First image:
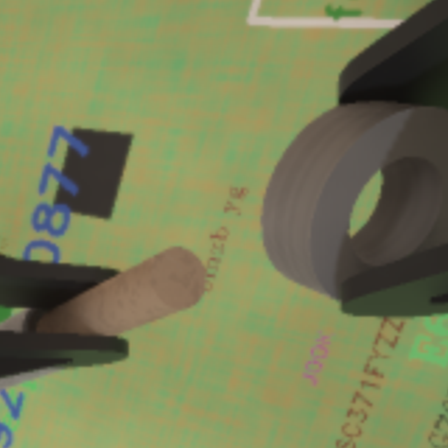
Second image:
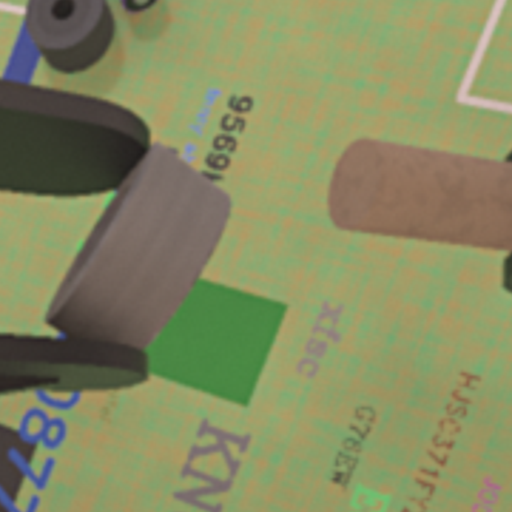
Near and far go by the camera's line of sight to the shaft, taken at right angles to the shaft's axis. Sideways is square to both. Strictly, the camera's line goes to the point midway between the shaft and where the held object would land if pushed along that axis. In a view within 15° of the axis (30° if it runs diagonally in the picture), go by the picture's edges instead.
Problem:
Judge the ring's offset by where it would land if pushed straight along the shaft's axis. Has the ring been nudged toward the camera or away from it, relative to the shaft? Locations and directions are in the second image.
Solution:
Away from it
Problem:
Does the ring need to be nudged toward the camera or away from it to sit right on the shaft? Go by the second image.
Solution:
Toward it
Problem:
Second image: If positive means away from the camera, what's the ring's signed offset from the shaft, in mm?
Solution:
+8.7 mm
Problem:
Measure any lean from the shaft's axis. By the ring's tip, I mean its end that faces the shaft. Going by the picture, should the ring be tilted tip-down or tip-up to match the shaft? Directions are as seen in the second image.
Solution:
tip-up
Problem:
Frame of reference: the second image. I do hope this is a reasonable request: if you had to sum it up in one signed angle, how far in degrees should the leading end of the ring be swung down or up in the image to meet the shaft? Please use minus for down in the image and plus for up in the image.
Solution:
+27°
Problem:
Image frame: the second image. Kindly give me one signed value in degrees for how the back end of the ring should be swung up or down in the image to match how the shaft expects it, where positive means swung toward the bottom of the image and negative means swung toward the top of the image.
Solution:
+27°
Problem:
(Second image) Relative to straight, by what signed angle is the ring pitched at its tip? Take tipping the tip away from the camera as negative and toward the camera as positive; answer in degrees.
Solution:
+12°
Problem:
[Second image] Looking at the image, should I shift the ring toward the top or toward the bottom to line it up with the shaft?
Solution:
Shift it toward the top of the image.
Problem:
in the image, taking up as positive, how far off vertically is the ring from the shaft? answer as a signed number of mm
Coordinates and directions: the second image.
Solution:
-9.7 mm
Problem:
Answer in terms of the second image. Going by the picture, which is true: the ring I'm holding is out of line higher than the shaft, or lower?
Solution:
lower
